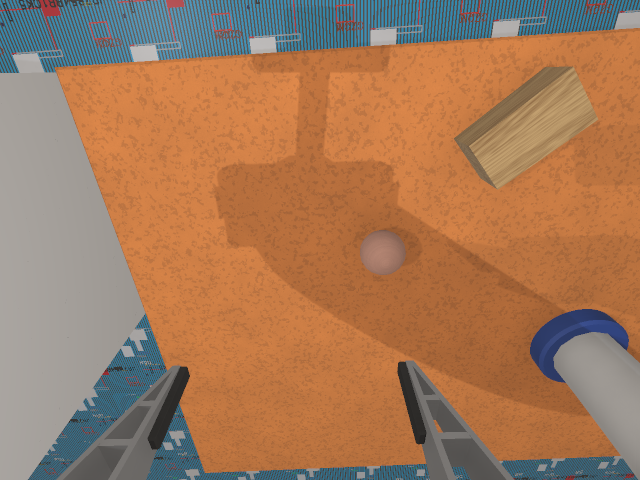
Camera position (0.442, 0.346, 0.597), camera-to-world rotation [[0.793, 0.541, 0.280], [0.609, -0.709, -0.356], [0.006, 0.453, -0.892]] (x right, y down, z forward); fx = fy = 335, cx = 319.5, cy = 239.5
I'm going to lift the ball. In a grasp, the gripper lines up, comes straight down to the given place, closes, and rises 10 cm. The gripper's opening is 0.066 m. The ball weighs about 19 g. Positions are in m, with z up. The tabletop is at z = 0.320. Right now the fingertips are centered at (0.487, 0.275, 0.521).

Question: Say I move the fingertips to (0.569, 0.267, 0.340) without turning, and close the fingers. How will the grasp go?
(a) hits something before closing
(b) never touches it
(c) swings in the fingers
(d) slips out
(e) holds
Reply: e
